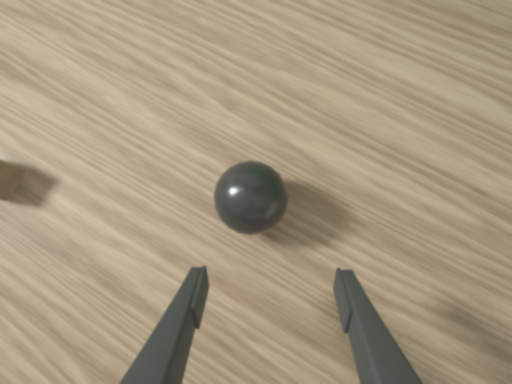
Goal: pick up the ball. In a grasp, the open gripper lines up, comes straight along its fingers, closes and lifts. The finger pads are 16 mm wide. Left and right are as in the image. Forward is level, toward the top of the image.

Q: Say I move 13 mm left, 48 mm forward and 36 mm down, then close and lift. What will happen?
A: It's held firmly, and lifts cleanly.

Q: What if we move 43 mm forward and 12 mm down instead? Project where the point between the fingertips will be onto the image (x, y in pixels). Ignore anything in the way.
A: (270, 202)

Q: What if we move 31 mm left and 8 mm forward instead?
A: (214, 262)

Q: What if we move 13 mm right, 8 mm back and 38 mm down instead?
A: (289, 286)
